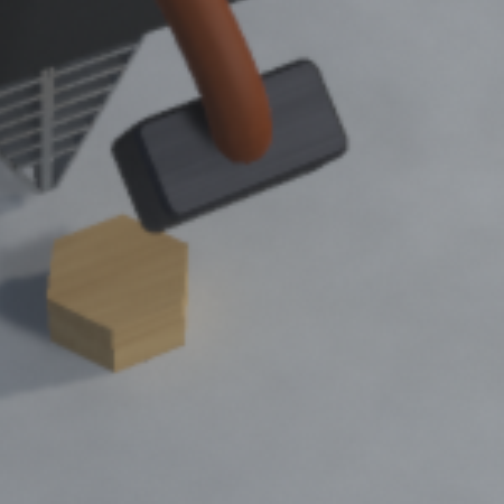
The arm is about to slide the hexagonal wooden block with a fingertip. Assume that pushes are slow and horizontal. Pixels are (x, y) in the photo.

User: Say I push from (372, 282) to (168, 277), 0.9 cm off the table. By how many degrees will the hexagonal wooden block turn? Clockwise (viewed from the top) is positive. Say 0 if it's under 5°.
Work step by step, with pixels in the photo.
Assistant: In the photo, it goes mostly left.
The center of mass is at (119, 292).
The push's line passes above the center of mass.
Pushing left, above the center of mass, turns it counterclockwise.
Answer: -11
